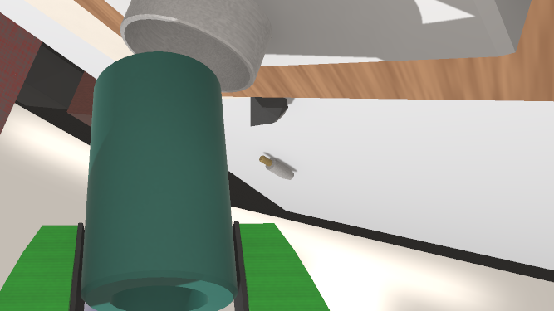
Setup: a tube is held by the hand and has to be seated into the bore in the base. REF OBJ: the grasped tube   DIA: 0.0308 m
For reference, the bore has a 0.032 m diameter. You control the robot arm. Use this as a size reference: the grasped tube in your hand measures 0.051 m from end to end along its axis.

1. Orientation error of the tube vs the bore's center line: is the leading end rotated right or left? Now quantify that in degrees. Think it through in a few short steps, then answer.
Leading end at (157, 96)
50 mm back along its center line: (159, 297)
If it were straight, that would be at (77, 291)
The difference has a component of 72.6 px right
At about 4.68 px/mm, that's 72.6 / 4.68 = 15.5 mm
Its rear end leans asin(15.5 / 50) = 18° that way, so its leading end points left
So: Left, 18 degrees

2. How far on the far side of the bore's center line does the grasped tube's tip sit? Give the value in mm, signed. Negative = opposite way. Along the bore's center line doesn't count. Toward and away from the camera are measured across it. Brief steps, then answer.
Leading end at (157, 96), bore at (186, 58)
Gap along the axis ≈ 10.3 mm
Pushed straight in, it lands at (173, 58)
Its miss has a component of 5.5 px away from the camera
Scale that way ≈ 1.59 px/mm
Offset = 5.5 / 1.59 = 3.5 mm
So: 3.5

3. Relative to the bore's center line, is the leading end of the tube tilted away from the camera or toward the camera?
Away
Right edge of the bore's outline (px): (247, 84)
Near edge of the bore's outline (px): (198, 31)
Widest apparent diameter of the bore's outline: 134 px
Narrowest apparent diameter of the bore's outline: 53 px
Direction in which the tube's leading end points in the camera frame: [-0.01, -0.88, 0.47]
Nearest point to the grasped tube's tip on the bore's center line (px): (170, 97)
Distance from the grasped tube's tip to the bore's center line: 4.5 mm
